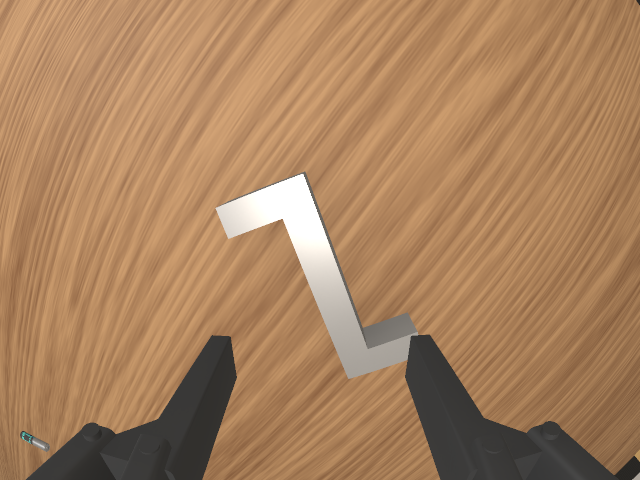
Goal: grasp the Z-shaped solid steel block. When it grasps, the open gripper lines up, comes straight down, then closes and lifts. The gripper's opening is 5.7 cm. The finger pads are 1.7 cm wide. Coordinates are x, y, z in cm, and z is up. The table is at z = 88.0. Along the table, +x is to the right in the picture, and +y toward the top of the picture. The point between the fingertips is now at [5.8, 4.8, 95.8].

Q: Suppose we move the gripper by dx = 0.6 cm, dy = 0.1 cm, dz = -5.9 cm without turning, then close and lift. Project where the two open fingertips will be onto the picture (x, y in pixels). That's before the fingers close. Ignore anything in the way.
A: [274, 287] and [391, 286]

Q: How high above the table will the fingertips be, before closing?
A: 1.9 cm

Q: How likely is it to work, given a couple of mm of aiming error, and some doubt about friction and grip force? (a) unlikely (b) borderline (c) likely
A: b

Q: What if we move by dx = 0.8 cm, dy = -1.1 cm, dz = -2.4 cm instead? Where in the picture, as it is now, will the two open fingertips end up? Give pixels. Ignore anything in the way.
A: [269, 347] and [410, 345]

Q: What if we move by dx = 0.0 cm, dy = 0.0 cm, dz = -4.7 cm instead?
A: [257, 299] and [383, 299]

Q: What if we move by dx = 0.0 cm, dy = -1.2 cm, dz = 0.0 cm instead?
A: [238, 385] and [403, 385]

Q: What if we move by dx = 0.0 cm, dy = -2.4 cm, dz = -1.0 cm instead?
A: [247, 394] and [394, 393]

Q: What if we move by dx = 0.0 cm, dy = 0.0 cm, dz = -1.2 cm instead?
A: [241, 340] and [400, 339]

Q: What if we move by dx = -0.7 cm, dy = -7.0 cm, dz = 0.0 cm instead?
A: [240, 476] and [368, 478]

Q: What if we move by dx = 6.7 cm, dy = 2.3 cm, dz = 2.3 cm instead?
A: [478, 329] and [620, 308]

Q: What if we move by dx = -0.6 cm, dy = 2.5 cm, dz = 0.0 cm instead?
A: [205, 289] and [395, 289]
